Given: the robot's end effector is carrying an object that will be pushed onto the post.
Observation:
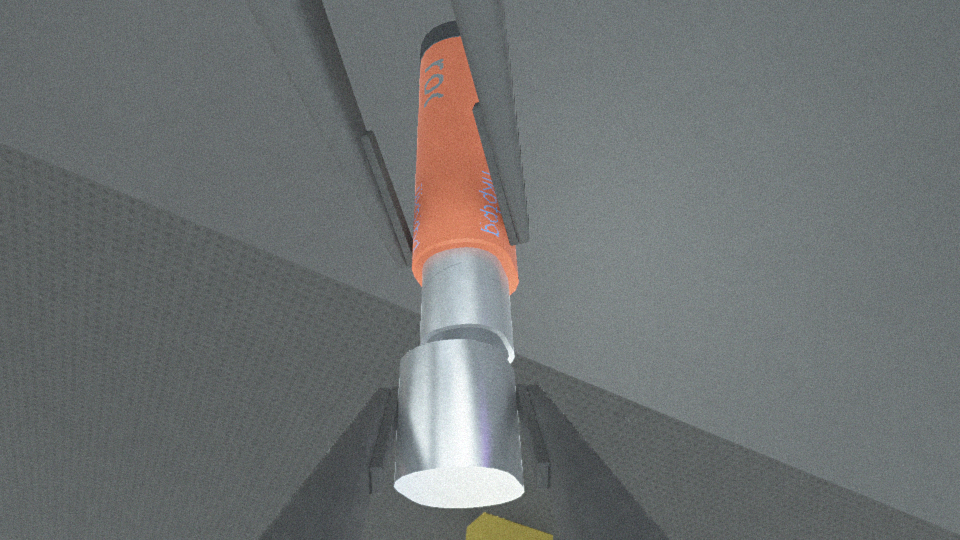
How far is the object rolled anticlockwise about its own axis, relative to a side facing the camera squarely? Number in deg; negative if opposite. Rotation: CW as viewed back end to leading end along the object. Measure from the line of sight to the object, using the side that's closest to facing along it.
18
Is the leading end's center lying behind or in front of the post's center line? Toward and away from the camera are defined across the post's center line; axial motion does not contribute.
in front
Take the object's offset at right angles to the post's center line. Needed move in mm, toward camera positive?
-0.7 mm
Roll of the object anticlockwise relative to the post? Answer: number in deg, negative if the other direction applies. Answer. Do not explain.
0
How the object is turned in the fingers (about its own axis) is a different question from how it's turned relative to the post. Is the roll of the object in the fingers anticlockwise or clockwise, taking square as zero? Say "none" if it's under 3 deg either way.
anticlockwise
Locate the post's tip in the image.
[468, 351]
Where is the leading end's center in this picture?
[458, 370]
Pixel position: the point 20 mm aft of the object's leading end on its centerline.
[460, 465]
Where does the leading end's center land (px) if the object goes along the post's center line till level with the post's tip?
[458, 350]
